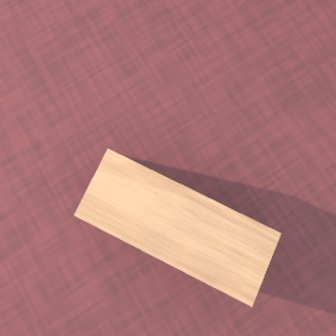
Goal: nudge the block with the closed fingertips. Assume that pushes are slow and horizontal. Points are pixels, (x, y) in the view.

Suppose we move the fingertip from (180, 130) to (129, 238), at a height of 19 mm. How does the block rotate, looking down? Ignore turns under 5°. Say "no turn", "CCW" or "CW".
CCW
